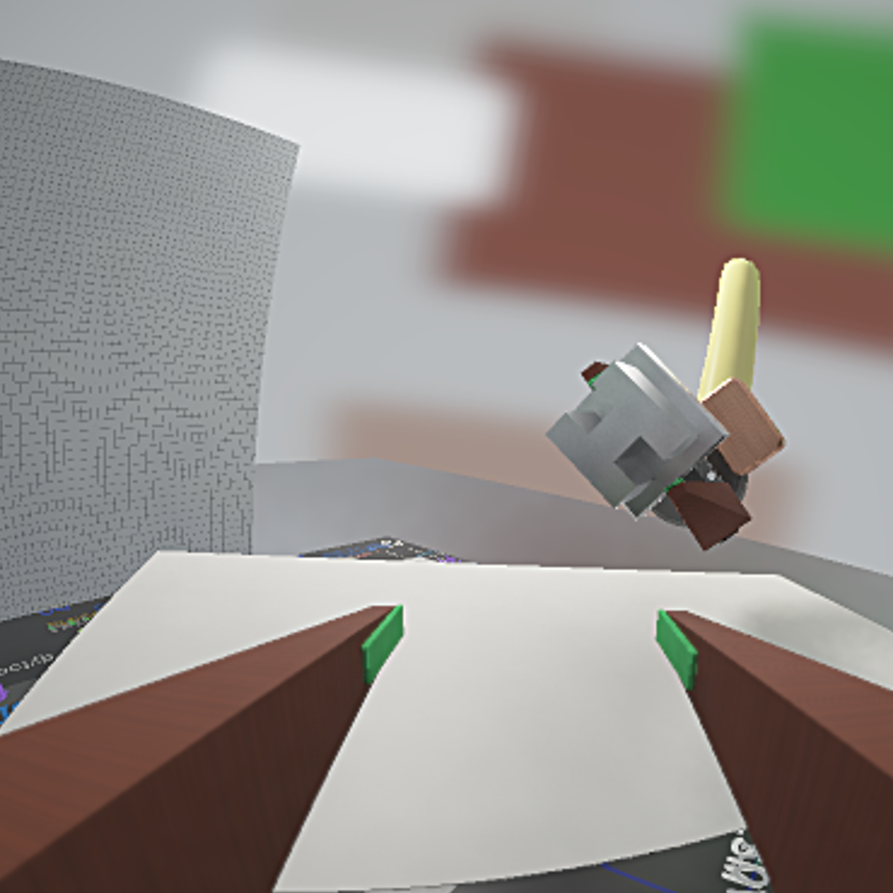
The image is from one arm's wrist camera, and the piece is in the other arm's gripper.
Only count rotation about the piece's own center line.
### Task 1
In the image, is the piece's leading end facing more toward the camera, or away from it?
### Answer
toward

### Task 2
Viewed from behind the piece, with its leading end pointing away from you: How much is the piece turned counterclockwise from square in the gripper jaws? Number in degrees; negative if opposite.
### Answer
-6

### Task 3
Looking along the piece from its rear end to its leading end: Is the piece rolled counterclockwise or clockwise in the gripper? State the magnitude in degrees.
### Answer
clockwise, 6°
